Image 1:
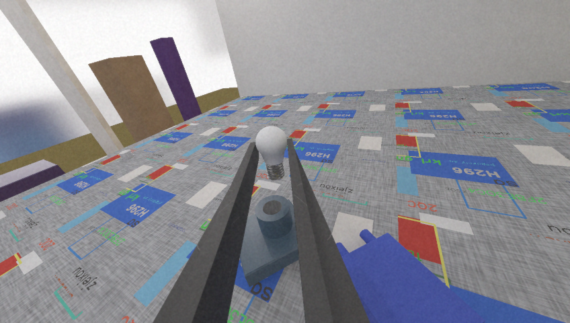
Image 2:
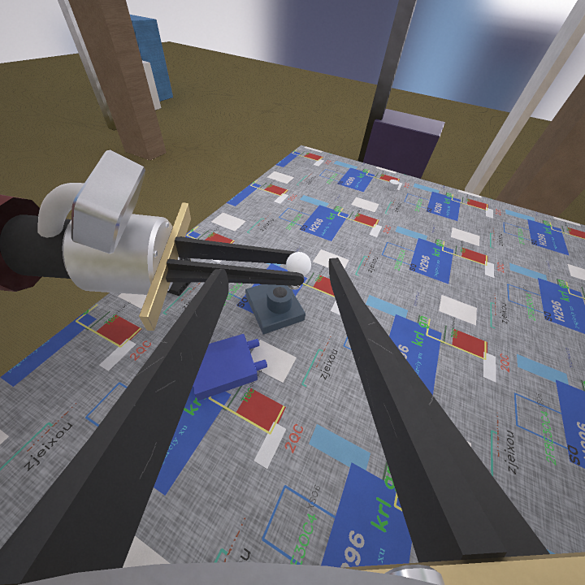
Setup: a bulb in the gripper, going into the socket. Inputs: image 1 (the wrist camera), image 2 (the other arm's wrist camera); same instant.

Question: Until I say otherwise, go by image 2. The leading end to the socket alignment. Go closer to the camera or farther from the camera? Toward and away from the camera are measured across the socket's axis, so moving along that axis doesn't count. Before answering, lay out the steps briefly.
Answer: Image 2: leading end at (293, 284), socket at (280, 292)
Image 1: leading end at (276, 176), socket at (272, 207)
Let g be the gap along the axis, d the offset away from image 2's camera, and s the offset to the right in image 2
s ≈ 13.2 mm
In image 2 it looks 8.4 mm out along the axis: 0.65 g + 0.76 d - 0.03 s = 8.4
In image 1 it looks 8.6 mm across the axis (right is positive): -0.96 d + 0.28 s = 8.6
Solving: g = 19.5 mm, d = -5.1 mm
Final answer: farther
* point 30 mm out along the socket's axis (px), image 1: (264, 176)
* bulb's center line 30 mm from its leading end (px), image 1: (271, 140)
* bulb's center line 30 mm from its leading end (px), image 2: (298, 263)
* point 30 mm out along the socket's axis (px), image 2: (281, 272)
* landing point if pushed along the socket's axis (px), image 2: (292, 297)
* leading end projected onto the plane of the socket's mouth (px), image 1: (279, 195)
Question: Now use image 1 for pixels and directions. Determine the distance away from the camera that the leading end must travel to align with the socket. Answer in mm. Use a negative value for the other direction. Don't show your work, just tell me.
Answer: -11.6
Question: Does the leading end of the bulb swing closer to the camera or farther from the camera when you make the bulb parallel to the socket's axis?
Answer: farther
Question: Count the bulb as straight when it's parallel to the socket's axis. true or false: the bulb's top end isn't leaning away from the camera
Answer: false
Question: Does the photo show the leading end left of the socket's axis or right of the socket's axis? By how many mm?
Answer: right, 8.2 mm
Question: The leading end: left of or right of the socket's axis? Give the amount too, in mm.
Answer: right, 8.2 mm
